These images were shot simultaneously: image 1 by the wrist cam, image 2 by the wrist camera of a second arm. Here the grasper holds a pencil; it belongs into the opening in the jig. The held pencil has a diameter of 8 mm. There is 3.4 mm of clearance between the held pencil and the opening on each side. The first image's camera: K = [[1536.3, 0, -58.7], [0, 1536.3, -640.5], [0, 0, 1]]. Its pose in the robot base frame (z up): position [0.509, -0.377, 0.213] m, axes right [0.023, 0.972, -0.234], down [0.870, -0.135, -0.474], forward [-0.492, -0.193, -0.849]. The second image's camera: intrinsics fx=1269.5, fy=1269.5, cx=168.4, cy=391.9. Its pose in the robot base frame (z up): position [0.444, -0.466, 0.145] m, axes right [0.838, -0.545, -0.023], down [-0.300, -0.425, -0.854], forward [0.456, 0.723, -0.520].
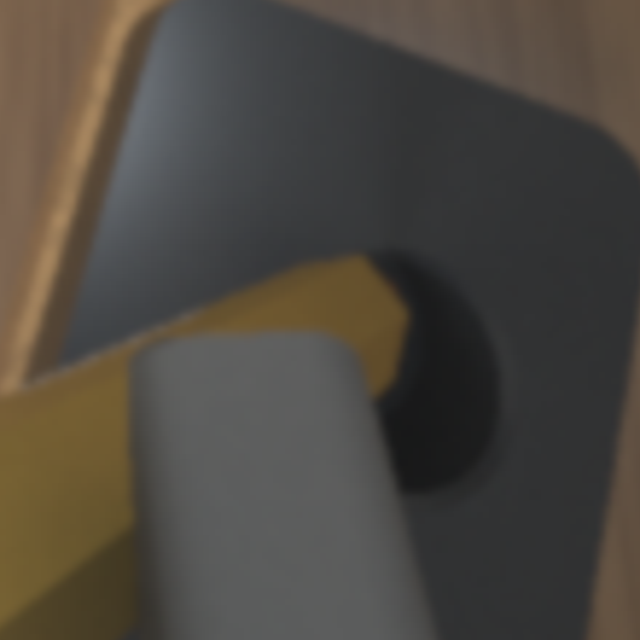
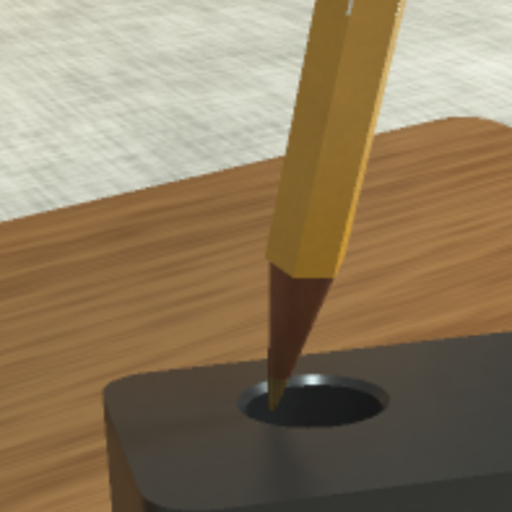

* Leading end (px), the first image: [393, 291]
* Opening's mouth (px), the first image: [403, 376]
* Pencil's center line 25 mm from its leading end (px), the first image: [328, 333]
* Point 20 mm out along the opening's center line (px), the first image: [476, 433]
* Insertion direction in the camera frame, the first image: [0.04, 0.42, 0.91]
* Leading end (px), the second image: [271, 407]
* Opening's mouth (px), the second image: [312, 400]
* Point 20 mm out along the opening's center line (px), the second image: [308, 217]
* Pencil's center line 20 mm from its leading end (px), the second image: [306, 247]
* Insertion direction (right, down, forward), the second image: [0.06, 0.94, 0.34]
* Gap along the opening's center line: 0.5 mm
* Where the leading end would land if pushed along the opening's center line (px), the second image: [271, 412]
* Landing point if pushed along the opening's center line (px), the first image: [391, 290]
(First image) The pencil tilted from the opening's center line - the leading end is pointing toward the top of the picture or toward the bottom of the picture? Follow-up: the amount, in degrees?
1 deg down
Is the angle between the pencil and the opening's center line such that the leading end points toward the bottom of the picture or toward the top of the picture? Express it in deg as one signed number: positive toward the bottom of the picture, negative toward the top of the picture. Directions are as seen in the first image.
1
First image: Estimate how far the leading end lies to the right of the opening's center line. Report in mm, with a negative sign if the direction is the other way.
-0.2
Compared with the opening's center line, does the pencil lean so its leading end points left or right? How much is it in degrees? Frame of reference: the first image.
21 deg right
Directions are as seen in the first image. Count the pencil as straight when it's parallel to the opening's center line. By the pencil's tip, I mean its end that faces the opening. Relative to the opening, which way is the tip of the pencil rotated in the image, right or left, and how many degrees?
Right, 21 degrees
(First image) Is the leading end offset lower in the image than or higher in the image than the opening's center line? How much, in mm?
5.5 mm higher
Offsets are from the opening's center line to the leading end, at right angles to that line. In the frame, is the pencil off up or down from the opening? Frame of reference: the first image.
up
